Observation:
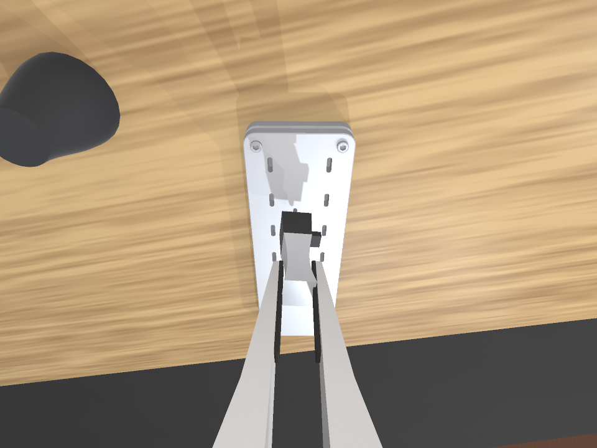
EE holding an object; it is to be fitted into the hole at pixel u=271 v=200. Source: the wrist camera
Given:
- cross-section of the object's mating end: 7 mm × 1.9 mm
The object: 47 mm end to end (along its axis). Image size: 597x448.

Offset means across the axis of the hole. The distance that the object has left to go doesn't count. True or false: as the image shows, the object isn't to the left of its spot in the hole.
True

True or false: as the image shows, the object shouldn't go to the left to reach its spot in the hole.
False

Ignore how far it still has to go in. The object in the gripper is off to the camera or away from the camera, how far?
Away from the camera, 4 mm.

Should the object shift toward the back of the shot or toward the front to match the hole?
Toward the front

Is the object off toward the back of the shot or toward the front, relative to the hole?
Toward the back
